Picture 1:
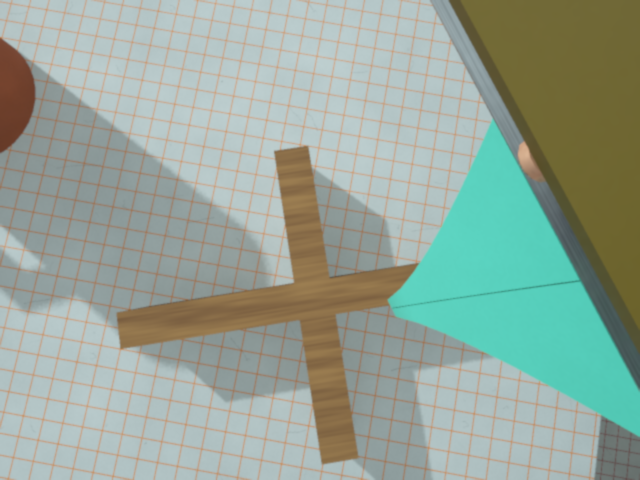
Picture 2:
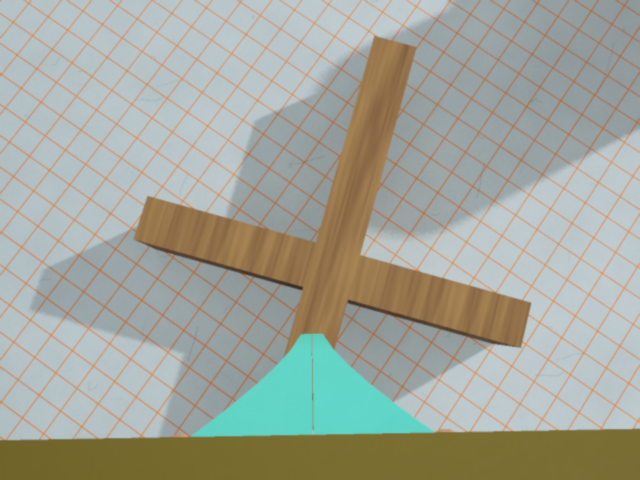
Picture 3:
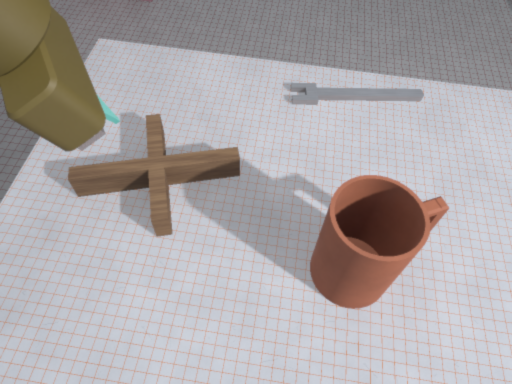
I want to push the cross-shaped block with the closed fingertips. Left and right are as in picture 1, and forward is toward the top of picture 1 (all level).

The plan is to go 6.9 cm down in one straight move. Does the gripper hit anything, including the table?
Yes
